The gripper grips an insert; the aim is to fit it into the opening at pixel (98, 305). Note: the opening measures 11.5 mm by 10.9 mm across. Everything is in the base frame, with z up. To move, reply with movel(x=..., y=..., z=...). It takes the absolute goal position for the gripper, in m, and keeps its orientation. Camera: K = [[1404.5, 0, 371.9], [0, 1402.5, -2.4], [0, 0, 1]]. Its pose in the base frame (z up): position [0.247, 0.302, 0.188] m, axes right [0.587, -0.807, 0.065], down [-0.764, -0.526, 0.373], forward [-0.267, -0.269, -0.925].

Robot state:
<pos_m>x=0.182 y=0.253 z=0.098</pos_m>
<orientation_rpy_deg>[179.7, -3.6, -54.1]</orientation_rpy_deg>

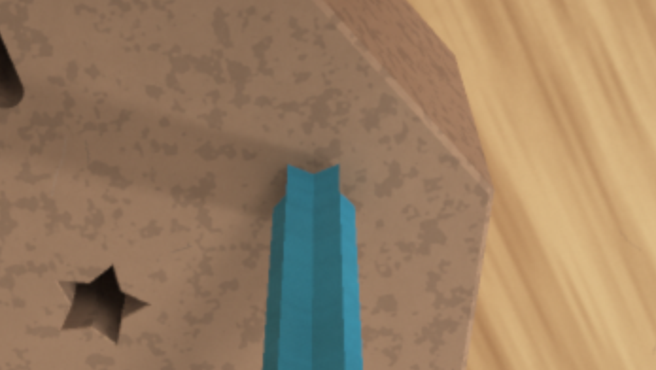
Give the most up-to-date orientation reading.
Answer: [179.7, -3.6, -54.1]

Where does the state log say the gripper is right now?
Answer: x=0.182 y=0.253 z=0.098

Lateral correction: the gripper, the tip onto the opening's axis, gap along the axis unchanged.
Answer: movel(x=0.154, y=0.266, z=0.098)

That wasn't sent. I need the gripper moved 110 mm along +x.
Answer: movel(x=0.292, y=0.253, z=0.098)
